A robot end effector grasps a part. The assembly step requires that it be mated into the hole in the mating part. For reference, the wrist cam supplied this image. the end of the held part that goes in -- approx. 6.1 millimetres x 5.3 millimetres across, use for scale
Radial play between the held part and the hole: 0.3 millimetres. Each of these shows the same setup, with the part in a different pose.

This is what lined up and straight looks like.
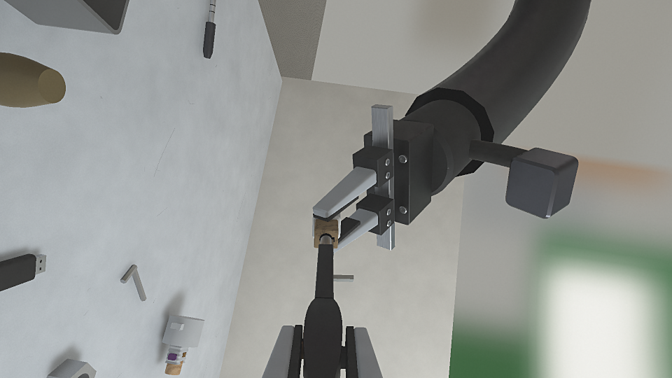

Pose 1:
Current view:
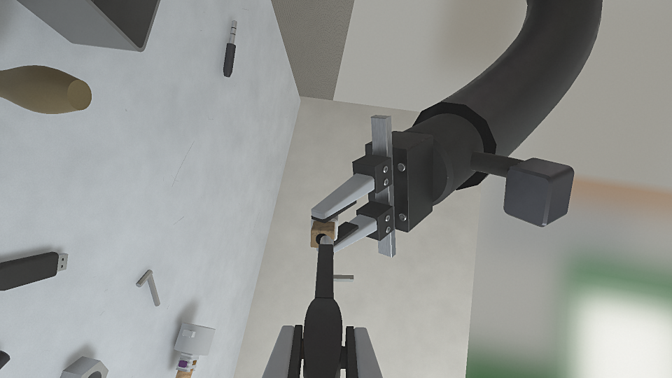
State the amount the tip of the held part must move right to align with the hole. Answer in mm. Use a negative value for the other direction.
-2.0
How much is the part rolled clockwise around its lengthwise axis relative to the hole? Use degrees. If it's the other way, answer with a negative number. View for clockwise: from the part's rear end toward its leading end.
0
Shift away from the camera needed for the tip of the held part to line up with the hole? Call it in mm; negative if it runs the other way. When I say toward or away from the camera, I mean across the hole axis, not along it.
3.6
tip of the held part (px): (326, 240)
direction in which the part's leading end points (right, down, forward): [0.00, -0.31, 0.95]
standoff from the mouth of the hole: 9.0 mm
